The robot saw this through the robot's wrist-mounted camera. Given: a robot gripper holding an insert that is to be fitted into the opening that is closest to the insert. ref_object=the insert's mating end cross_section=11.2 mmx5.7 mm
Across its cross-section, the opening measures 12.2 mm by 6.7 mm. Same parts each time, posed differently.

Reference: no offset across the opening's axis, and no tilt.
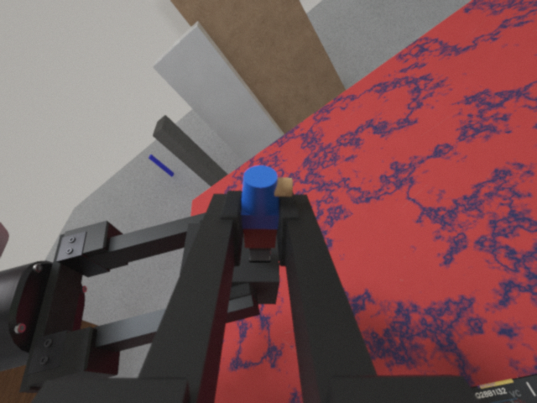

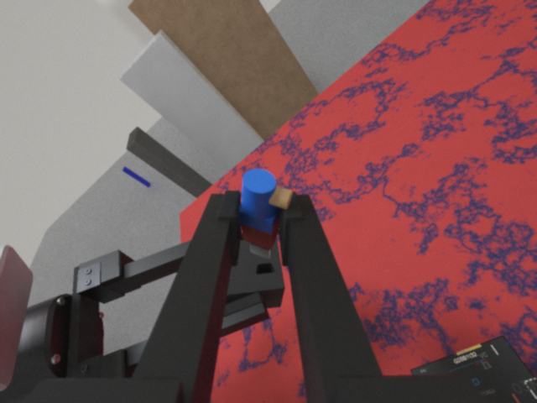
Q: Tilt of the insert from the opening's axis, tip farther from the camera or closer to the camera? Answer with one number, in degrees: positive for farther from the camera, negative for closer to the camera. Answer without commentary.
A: 4
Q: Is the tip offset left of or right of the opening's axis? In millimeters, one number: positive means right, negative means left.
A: -2.4
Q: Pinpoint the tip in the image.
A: (261, 251)

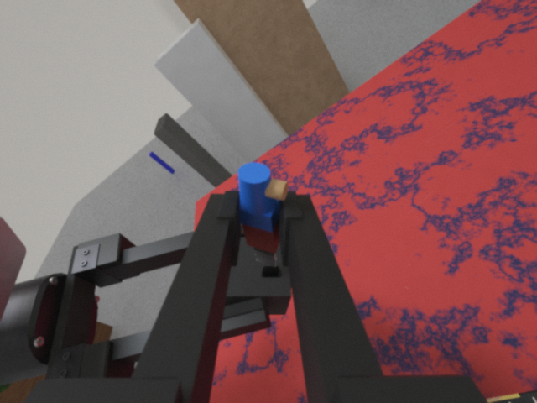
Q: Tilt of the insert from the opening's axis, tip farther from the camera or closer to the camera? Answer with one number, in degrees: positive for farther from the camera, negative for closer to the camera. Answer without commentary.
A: -4
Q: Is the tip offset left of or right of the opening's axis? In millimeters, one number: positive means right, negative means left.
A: -2.8
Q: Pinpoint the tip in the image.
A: (267, 259)
